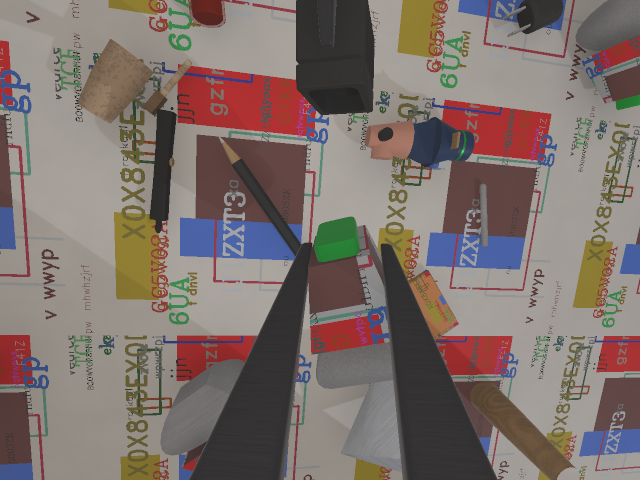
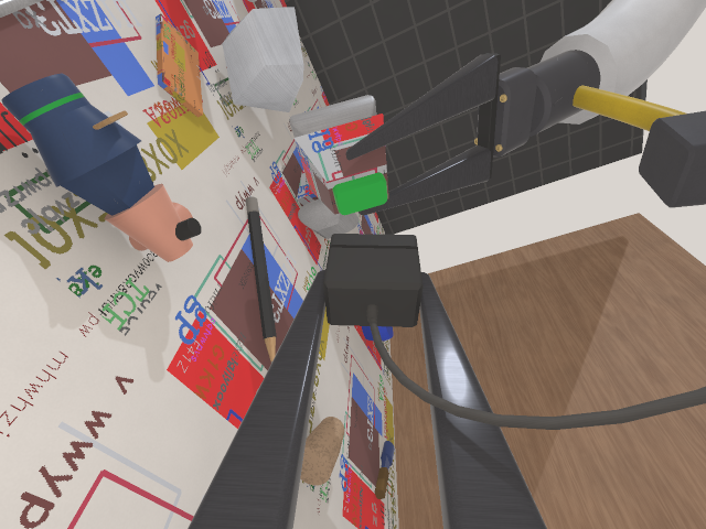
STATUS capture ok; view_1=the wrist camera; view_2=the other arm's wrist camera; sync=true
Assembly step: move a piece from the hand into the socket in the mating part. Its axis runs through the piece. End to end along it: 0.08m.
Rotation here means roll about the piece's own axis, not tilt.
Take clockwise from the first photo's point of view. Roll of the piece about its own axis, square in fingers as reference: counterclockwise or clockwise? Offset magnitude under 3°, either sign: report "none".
none
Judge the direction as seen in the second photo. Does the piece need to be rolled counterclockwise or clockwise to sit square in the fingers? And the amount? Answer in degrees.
clockwise, 0.4°
